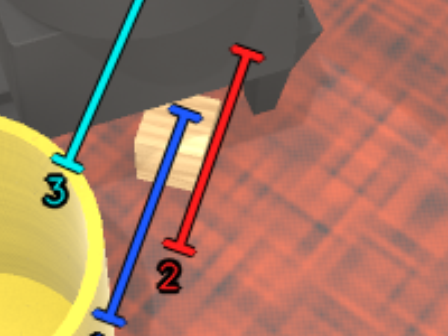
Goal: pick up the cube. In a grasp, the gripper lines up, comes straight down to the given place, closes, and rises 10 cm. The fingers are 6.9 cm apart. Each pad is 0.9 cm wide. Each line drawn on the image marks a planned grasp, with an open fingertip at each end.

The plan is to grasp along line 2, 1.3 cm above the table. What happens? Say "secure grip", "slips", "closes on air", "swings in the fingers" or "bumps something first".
secure grip
